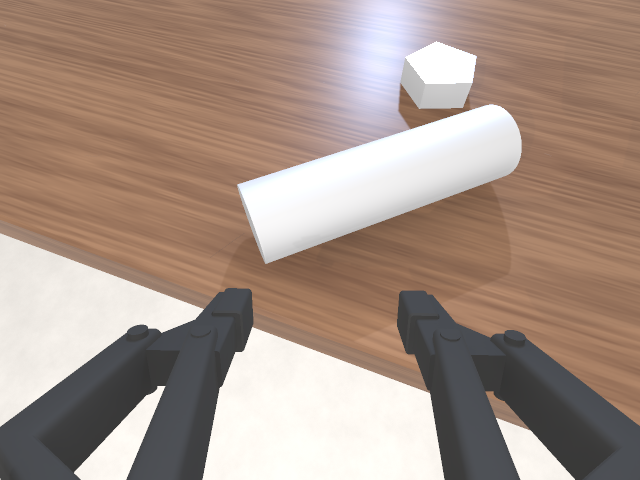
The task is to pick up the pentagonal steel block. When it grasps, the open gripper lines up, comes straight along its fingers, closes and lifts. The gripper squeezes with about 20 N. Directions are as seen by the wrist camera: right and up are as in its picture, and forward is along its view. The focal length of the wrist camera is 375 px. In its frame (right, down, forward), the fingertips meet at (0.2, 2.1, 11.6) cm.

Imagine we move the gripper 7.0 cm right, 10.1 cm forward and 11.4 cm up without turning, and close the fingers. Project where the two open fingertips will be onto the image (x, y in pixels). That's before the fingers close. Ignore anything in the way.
(404, 79) and (482, 79)

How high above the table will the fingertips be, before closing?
1.4 cm

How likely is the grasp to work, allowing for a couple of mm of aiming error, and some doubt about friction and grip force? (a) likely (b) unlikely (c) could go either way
a

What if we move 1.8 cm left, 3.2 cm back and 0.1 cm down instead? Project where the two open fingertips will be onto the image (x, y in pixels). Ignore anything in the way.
(147, 335) and (345, 338)

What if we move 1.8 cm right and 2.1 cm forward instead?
(312, 296) and (435, 298)

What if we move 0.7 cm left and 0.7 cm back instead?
(224, 311) and (378, 313)

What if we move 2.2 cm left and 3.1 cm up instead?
(180, 208) and (325, 210)

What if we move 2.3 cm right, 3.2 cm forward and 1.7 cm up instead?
(325, 248) and (439, 250)
